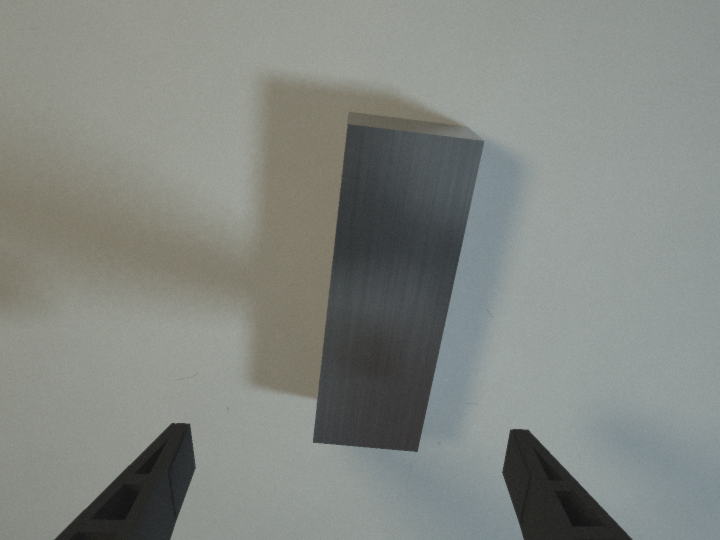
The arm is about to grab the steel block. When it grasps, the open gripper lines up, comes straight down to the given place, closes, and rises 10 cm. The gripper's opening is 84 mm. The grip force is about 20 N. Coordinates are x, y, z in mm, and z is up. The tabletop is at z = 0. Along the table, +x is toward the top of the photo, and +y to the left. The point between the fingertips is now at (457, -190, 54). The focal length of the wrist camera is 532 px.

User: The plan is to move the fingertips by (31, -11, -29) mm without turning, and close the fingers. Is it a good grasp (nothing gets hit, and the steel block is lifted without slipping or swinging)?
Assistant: No.
